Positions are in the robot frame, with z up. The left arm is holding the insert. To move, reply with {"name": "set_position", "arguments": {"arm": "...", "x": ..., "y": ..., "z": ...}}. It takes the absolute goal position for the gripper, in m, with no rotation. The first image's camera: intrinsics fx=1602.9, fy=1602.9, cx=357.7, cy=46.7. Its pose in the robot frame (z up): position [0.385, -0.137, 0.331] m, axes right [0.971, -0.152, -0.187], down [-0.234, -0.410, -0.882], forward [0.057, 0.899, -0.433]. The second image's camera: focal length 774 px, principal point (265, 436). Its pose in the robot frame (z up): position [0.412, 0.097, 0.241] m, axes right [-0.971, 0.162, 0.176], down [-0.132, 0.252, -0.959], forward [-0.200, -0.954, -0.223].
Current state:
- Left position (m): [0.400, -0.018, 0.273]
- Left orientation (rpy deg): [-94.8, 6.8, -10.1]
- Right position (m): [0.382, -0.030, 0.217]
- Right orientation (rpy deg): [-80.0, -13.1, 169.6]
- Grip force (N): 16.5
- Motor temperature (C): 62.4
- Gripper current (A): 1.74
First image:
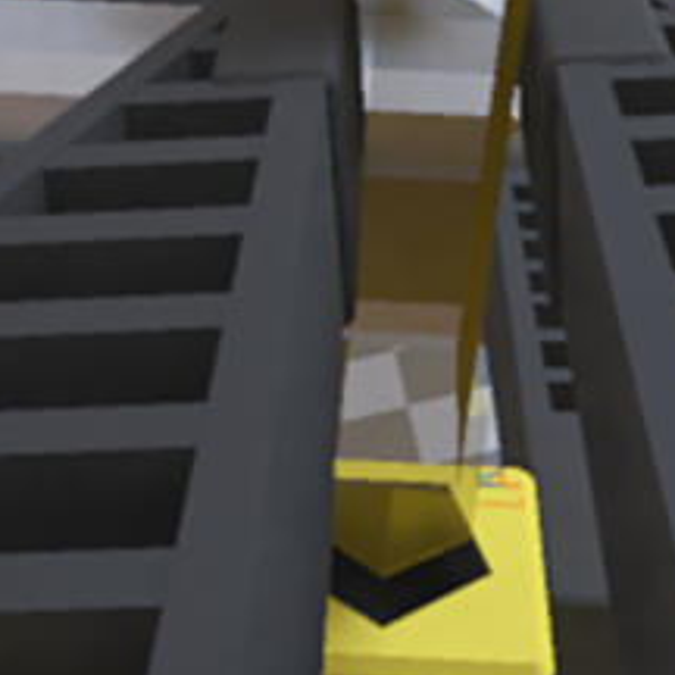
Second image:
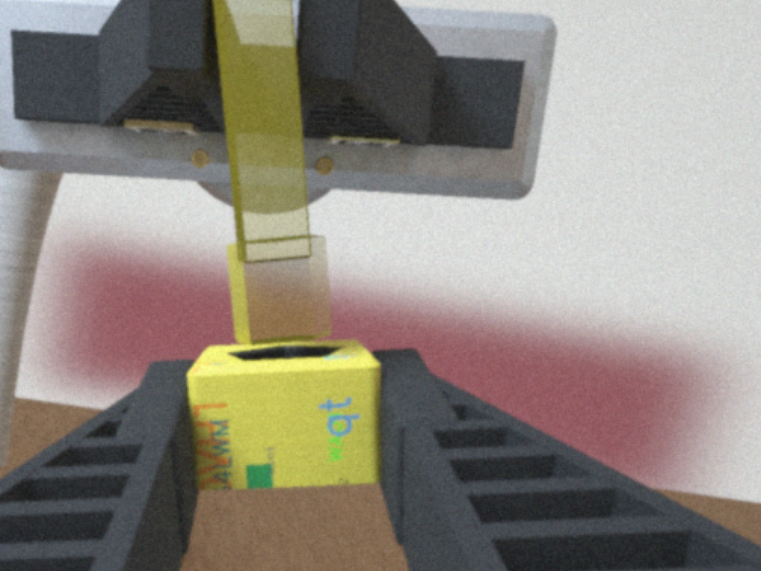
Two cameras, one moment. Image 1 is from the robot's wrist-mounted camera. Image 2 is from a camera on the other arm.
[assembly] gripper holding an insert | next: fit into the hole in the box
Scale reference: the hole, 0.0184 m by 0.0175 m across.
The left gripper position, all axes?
[0.400, -0.018, 0.273]
